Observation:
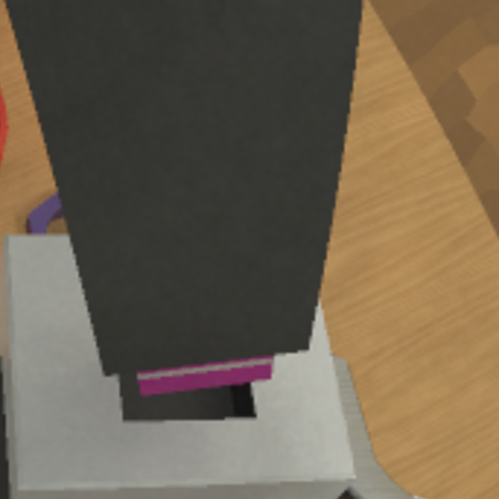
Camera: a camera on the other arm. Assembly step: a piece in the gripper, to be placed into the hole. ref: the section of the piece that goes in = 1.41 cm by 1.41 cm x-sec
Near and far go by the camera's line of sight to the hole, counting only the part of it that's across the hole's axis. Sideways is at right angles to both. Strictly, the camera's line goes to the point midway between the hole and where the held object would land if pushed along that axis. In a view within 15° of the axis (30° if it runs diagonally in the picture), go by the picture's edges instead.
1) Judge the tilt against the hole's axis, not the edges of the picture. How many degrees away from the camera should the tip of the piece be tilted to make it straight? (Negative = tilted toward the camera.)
-9°

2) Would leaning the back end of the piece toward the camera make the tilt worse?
Yes

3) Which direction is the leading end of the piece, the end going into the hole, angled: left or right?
right

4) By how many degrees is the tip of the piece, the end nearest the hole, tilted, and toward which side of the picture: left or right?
11° to the right

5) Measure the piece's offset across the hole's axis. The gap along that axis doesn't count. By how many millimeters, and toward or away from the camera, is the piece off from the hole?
1.6 mm toward the camera.

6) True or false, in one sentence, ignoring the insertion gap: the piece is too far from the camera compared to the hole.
False, it is not too far from the camera.

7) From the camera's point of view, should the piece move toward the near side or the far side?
Toward the far side.
